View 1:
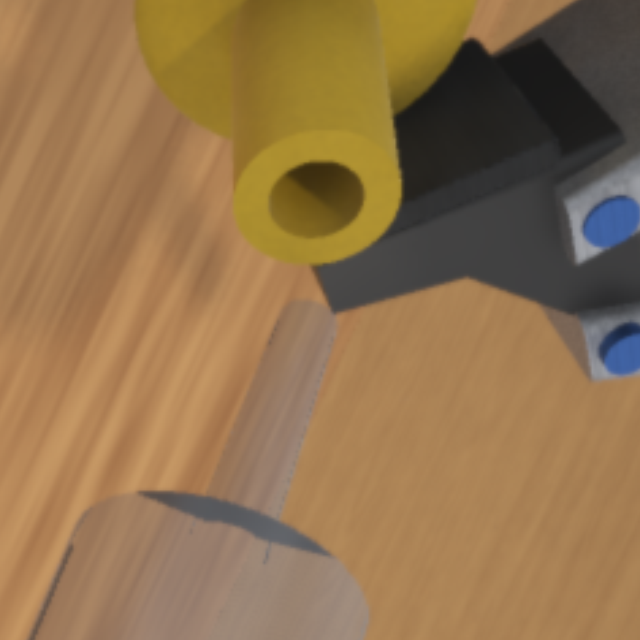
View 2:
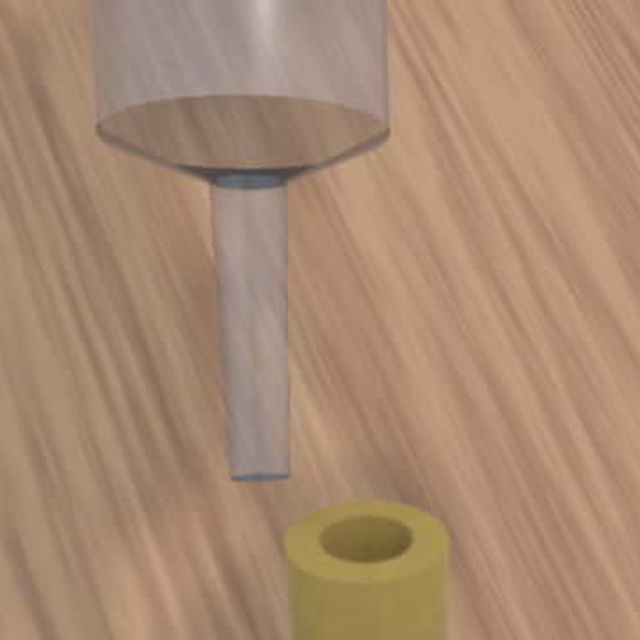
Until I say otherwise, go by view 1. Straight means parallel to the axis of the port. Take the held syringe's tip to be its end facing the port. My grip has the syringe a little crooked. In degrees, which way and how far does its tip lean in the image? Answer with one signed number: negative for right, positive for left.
-17°
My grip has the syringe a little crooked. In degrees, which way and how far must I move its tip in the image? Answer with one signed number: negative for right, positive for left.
17°
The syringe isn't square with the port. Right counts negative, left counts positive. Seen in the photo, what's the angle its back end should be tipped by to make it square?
-17°
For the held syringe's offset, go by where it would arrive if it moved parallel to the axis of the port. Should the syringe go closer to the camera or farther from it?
Closer
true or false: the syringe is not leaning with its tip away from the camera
true
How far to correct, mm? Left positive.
-1.0 mm
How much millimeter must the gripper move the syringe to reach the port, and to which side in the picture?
1.0 mm to the right
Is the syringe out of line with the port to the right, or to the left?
left
